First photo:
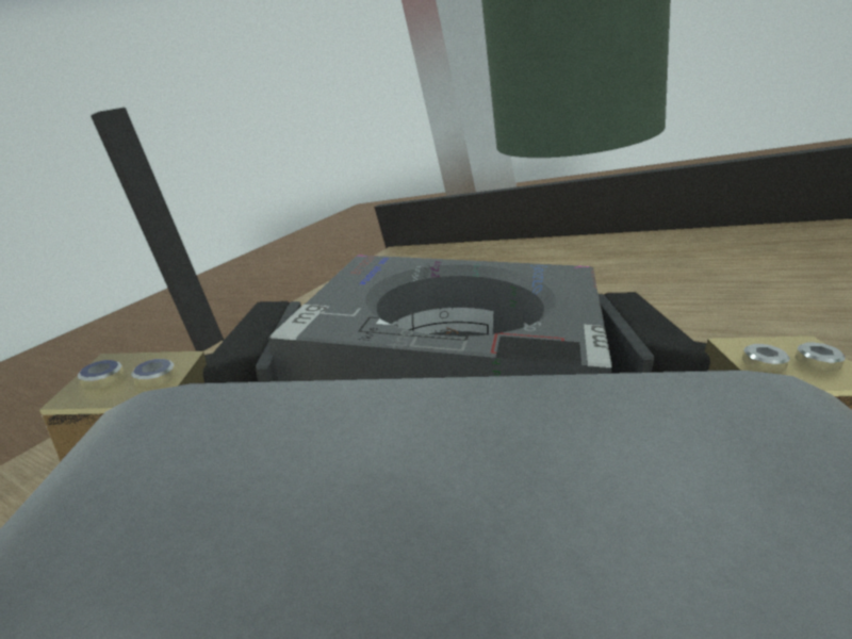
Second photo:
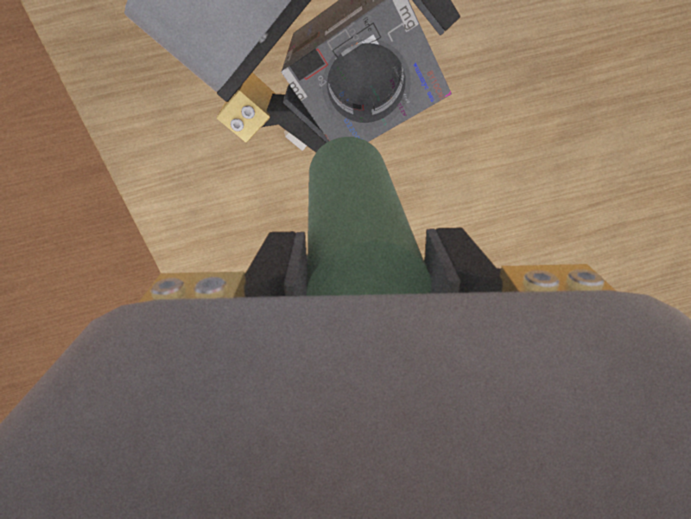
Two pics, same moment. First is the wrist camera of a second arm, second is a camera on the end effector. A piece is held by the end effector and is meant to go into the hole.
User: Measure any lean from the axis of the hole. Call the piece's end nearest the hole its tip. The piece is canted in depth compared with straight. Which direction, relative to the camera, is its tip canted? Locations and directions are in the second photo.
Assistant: Away from the camera

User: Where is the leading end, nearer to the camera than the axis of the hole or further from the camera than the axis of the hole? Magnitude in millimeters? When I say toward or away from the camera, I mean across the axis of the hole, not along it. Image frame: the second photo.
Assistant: 25 mm further

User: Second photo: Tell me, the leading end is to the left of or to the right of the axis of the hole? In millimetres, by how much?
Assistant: 10 mm left

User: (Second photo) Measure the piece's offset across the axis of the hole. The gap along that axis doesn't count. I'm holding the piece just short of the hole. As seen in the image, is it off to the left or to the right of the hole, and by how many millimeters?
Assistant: To the left, 10 mm

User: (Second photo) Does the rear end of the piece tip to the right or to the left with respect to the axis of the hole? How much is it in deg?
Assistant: 3.9 degrees right

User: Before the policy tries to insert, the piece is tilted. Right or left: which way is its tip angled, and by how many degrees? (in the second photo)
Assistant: Left, 3.9 degrees
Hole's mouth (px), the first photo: (459,294)
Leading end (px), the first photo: (577,136)
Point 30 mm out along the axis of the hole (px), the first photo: (460,136)
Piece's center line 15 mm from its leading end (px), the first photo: (574,52)
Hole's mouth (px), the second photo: (366,86)
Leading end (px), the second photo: (347,175)
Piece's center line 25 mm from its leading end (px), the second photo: (352,200)
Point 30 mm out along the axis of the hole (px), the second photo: (369,116)
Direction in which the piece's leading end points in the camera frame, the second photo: [-0.05, -0.53, 0.84]
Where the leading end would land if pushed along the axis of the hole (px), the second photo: (346,143)
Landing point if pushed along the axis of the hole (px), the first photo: (564,271)

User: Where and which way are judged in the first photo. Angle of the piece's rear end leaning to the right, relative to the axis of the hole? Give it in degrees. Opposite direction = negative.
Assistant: -7.6
